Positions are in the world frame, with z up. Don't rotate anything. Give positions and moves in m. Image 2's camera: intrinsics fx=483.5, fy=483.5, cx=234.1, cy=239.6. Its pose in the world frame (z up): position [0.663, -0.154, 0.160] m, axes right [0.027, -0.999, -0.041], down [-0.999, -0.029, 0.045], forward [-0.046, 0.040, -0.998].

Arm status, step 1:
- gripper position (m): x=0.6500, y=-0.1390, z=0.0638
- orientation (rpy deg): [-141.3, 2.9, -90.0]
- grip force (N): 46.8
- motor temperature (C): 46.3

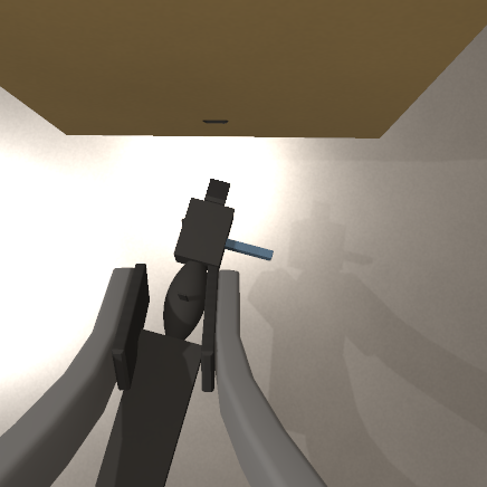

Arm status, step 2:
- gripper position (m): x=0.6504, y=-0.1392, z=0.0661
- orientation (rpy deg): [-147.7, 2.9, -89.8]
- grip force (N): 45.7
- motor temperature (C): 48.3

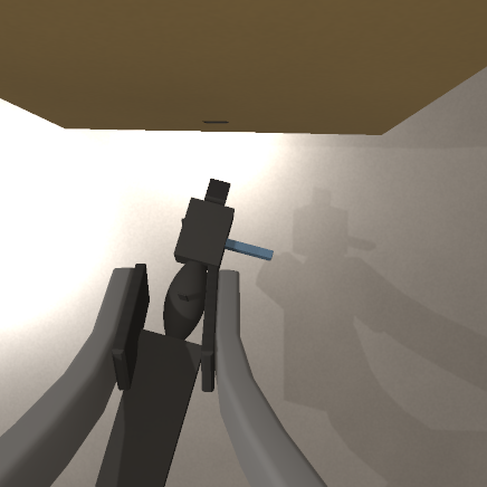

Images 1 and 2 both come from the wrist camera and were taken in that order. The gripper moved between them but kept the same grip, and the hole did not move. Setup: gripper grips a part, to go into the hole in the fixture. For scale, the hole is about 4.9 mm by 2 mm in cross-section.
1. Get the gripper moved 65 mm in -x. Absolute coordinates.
x=0.5854, y=-0.1392, z=0.0661
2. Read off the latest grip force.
45.7 N
